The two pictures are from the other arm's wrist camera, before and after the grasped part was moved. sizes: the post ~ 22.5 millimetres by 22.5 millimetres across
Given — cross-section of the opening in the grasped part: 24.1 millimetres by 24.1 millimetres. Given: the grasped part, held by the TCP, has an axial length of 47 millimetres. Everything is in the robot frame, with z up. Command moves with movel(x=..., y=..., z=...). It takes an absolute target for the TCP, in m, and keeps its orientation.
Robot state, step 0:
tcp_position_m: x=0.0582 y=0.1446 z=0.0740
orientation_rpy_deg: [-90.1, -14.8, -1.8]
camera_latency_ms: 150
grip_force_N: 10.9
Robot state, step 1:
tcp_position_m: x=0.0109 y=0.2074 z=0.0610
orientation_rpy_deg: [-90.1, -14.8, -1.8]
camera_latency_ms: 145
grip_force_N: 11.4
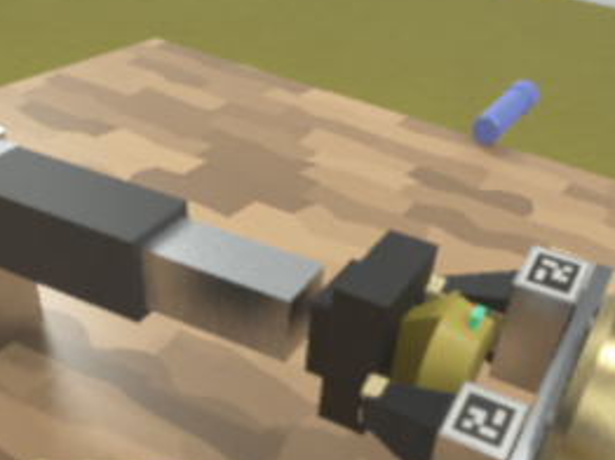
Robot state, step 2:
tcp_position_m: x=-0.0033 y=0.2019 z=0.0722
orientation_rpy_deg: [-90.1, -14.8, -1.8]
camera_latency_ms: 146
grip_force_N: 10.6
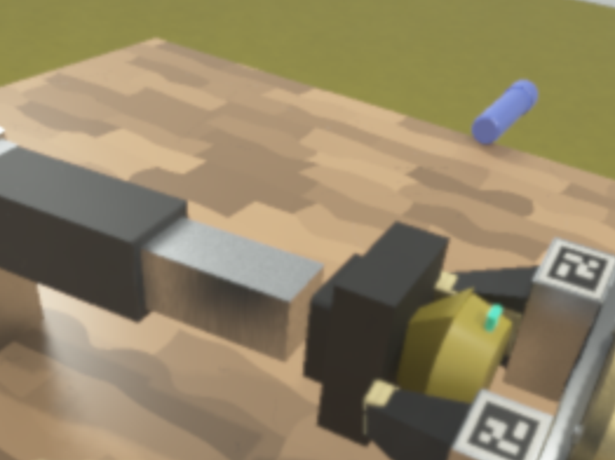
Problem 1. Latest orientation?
[-90.1, -14.8, -1.8]
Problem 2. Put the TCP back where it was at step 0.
movel(x=0.0582, y=0.1446, z=0.0740)
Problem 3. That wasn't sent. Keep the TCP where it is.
movel(x=-0.0033, y=0.2019, z=0.0722)
